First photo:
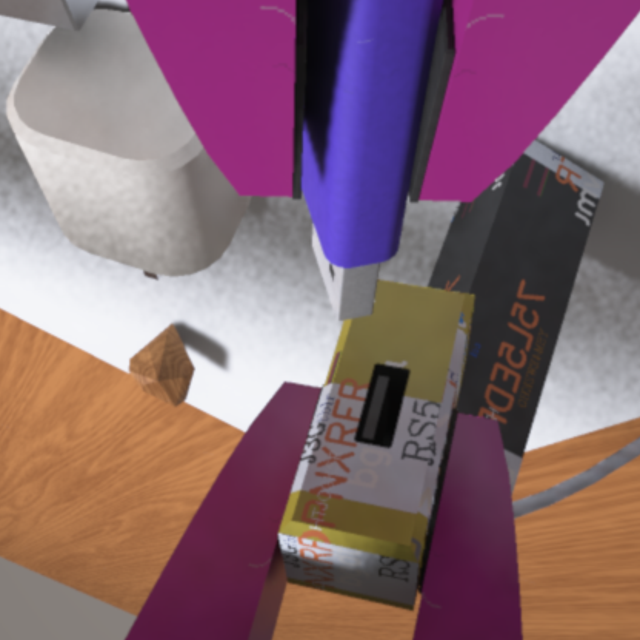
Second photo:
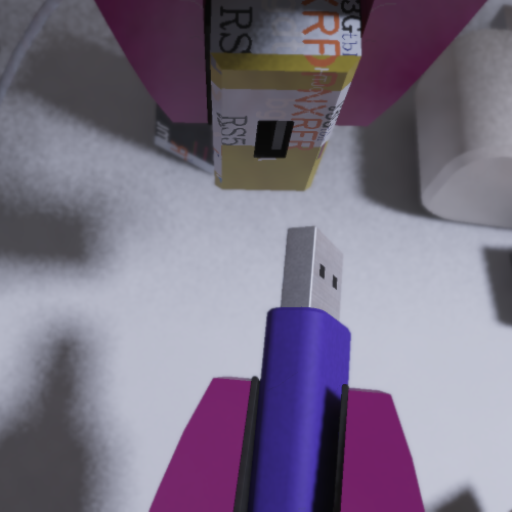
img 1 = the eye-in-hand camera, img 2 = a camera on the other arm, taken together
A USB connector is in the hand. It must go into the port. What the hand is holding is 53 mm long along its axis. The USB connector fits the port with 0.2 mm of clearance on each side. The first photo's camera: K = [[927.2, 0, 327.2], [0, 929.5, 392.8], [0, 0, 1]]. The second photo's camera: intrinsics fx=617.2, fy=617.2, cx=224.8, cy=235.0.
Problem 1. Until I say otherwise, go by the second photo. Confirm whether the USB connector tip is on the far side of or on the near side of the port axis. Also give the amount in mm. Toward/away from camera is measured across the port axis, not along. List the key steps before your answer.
The second photo: tip at [316, 240], port at [272, 140]
The first photo: tip at [341, 279], port at [382, 404]
Let g be the gap along the axis, d the offset away from the second photo's camera, and s the offset to the right in the second photo
s ≈ 6.1 mm
In the second photo it looks 14.8 mm out along the axis: 0.91 g + 0.42 d - 0.02 s = 14.8
In the first photo it looks 15.1 mm out along the axis: 0.55 g + 0.83 d + 0.07 s = 15.1
Solving: g = 11.9 mm, d = 9.8 mm
=> 9.8 mm to the far side

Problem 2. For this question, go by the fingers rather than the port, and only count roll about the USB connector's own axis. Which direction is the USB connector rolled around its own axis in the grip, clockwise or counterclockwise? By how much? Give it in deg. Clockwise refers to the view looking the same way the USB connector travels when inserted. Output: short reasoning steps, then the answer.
Across its tip, its midline runs from [302, 241] to [331, 239]
Square in the fingers, that would run from [301, 240] to [331, 241]
So it's rolled about 15° counterclockwise
=> 15 deg counterclockwise

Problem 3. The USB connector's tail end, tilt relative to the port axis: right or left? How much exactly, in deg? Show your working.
Tip at [316, 240]
30 mm back along its center line: [300, 453]
If it were straight, that would be at [321, 454]
The difference has a component of 20.9 px left
At about 7.54 px/mm, that's 20.9 / 7.54 = 2.8 mm
Its tail end leans asin(2.8 / 30) = 5° that way, so its tip points right
=> 5 deg left

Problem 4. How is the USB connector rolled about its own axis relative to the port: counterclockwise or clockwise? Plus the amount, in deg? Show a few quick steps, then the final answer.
Across its tip, its midline runs from [302, 241] to [331, 239]
Matched to the port, that would run from [301, 239] to [331, 242]
So it's rolled about 29° counterclockwise
=> 29 deg counterclockwise

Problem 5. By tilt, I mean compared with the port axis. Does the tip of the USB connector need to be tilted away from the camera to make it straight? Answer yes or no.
no

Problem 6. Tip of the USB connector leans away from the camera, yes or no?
Yes
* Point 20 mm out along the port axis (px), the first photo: [384, 301]
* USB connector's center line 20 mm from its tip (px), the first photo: [352, 163]
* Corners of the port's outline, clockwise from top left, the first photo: [374, 362], [411, 369], [391, 449], [353, 441]
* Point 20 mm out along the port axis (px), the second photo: [272, 280]
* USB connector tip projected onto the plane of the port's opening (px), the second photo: [314, 166]
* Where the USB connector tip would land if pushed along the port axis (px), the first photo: [343, 339]

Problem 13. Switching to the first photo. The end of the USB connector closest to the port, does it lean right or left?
It leans left.

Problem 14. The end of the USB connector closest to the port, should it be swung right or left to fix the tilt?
It should be swung right.

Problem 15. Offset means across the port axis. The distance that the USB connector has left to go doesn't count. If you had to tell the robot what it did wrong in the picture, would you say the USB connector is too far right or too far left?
I'd say it's too far left.

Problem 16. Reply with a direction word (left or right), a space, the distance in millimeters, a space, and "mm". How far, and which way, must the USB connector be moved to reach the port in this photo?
right 4.9 mm
